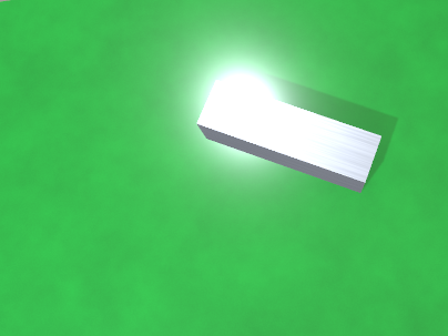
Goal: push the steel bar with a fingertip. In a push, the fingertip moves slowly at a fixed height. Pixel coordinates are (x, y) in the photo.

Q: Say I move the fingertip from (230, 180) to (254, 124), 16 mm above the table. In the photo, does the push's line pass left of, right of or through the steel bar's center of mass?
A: Left of it

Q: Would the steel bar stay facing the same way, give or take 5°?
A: No.
